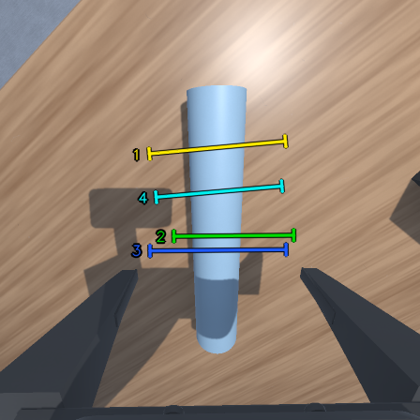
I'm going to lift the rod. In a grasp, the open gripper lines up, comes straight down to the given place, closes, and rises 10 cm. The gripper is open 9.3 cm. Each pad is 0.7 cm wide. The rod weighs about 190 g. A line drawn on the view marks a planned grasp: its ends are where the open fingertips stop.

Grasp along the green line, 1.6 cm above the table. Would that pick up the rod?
Yes
